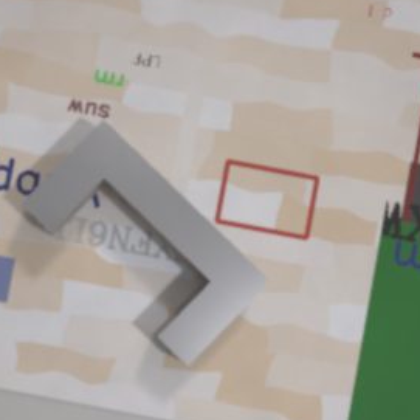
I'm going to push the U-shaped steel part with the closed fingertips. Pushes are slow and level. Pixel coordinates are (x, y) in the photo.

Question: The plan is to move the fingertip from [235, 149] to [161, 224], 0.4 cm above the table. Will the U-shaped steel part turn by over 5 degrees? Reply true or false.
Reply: false
